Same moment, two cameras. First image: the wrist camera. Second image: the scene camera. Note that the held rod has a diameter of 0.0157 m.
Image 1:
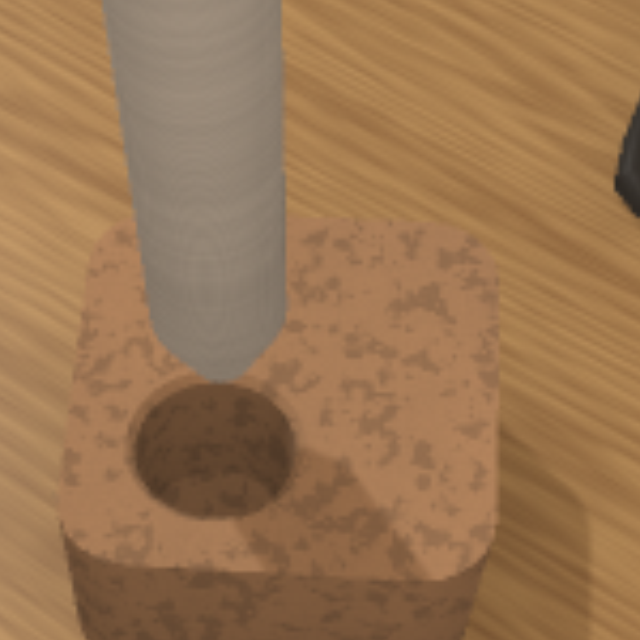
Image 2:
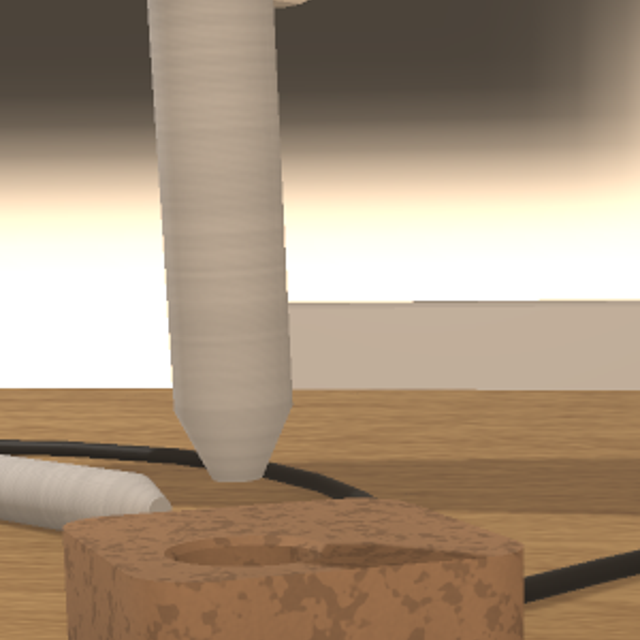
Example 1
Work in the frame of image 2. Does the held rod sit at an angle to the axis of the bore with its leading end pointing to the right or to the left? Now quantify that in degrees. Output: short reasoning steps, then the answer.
Leading end at [237, 477]
50 mm back along its center line: [215, 86]
If it were straight, that would be at [227, 87]
The difference has a component of 11.7 px to the left
At about 7.92 px/mm, that's 11.7 / 7.92 = 1.5 mm
Its rear end leans asin(1.5 / 50) = 2° that way, so its leading end points to the right
Answer: Right, 2°
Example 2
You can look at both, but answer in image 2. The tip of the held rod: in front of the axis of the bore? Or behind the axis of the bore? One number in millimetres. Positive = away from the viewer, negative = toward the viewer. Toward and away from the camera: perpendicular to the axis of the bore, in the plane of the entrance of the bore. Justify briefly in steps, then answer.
Image 2: leading end at [237, 477], bore at [248, 550]
Image 1: leading end at [222, 359], bore at [215, 444]
Let g be the gap along the axis, d the offset away from image 2's camera, and s the offset to the right in image 2
s ≈ -1.3 mm
In image 2 it looks 9.7 mm out along the axis: 0.98 g + 0.18 d = 9.7
In image 1 it looks 9.8 mm out along the axis: 0.58 g + 0.75 d - 0.32 s = 9.8
Solving: g = 8.9 mm, d = 5.7 mm
Answer: 5.7
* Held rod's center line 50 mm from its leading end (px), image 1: [193, 11]
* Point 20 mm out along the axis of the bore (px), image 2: [245, 397]
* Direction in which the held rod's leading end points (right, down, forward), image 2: [0.05, 0.97, 0.25]
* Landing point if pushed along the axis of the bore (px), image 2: [239, 543]
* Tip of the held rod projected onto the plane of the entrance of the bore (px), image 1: [222, 404]
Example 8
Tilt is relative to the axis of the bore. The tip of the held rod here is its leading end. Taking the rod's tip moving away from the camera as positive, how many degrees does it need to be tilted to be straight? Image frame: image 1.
-2°
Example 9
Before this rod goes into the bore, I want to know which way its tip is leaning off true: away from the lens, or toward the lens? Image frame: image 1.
Away from the lens
